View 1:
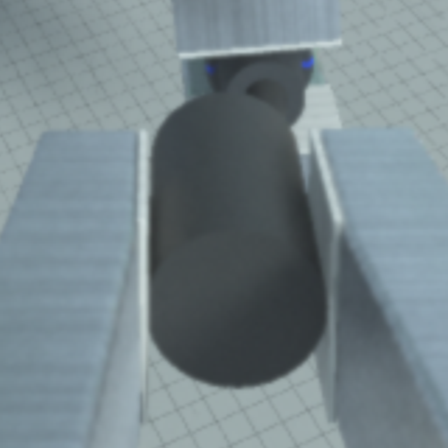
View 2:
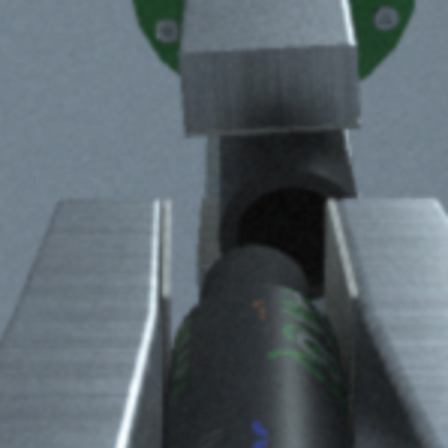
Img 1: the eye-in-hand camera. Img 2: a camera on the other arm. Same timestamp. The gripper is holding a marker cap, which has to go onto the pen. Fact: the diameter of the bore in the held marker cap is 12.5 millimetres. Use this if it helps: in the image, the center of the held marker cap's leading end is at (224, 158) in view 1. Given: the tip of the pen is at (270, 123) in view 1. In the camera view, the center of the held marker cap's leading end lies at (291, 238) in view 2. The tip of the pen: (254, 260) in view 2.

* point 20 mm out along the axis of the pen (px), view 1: (284, 204)
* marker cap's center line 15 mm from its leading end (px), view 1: (230, 231)
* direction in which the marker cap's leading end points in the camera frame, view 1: [0.03, -0.29, 0.96]
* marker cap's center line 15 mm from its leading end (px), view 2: (286, 182)
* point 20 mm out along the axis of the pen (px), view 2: (253, 175)
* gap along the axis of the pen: 17 mm
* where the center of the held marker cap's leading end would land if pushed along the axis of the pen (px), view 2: (297, 316)
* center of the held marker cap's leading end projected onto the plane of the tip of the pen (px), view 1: (218, 95)
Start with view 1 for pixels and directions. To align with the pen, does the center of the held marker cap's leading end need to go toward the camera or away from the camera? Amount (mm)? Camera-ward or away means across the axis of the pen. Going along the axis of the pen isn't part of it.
away, 5 mm
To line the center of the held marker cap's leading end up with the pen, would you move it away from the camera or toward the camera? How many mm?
away, 5 mm
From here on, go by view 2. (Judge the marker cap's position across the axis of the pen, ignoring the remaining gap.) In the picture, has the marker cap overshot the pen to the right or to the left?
It has overshot to the right.
